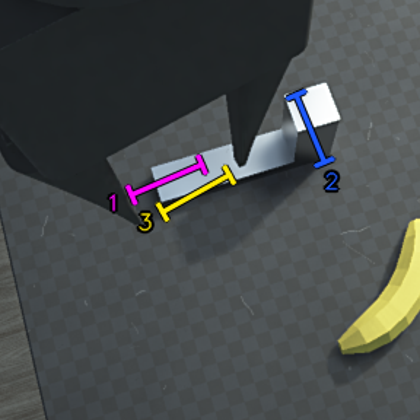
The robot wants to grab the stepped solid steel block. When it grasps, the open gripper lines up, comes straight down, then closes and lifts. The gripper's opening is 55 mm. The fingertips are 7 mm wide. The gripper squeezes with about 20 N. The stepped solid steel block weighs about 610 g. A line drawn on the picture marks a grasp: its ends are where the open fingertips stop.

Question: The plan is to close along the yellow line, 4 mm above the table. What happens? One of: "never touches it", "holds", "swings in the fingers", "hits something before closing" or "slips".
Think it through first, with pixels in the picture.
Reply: Open fingertips: [162, 212] and [229, 174]
Way in: a finger hits the stepped solid steel block at [233, 172].
Answer: hits something before closing
